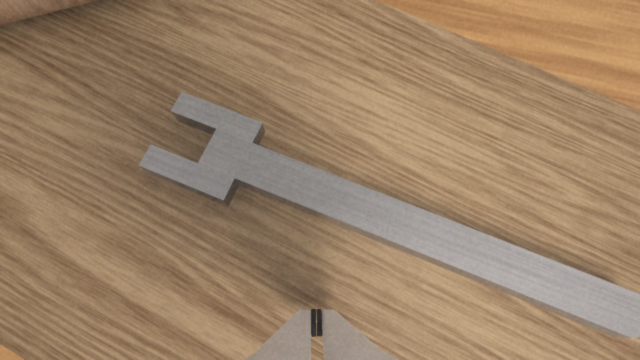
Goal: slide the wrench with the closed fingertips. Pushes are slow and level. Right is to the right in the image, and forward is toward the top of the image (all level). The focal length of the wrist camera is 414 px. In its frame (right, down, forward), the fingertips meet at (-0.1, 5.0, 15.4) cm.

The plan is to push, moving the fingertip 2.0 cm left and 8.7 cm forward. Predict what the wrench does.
It slides, and turns clockwise by about 20° (seen from above).
